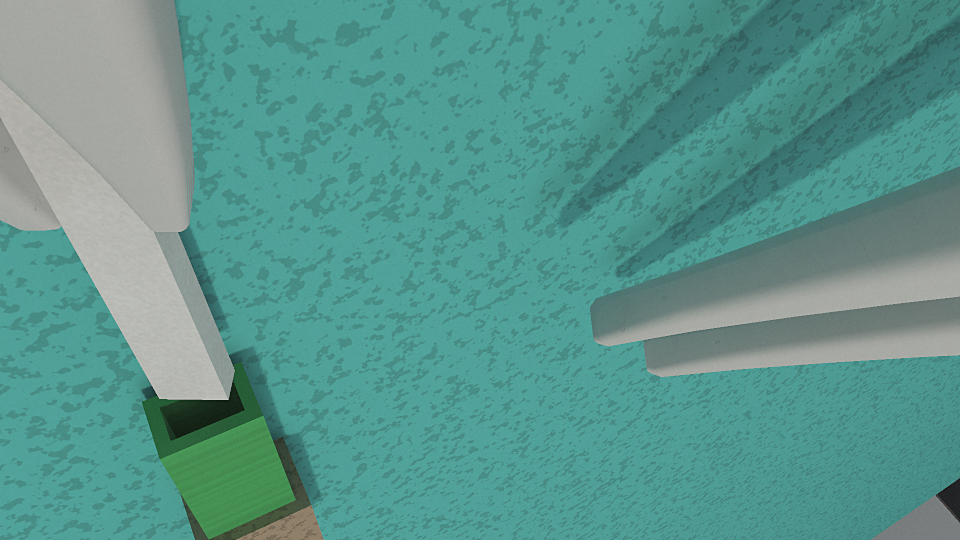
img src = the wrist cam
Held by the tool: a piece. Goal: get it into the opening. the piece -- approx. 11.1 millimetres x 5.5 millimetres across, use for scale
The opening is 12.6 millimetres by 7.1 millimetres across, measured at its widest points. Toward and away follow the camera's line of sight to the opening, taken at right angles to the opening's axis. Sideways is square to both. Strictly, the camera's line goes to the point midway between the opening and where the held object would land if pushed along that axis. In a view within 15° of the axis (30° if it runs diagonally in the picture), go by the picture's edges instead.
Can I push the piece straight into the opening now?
No. Turn the piece 28° counterclockwise, as seen from its back end. Shift the piece 0.1 cm left. Then guide it straight in.
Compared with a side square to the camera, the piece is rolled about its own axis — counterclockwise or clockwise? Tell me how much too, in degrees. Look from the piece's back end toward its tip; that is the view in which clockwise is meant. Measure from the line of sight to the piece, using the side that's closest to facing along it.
33° clockwise
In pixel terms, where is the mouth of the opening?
[202, 408]
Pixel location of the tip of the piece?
[197, 384]
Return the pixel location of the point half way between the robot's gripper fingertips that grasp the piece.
[111, 205]
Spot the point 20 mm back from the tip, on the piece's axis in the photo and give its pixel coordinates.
[163, 314]
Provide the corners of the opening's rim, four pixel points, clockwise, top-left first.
[159, 407], [232, 377], [244, 410], [170, 441]
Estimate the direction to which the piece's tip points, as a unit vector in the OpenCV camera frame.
[0.00, 0.61, 0.79]
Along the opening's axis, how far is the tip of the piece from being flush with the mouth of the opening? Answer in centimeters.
0.7 cm
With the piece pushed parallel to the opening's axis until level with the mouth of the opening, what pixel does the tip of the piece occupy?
[207, 406]
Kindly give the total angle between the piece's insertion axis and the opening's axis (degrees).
1
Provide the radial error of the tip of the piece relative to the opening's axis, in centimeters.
0.1
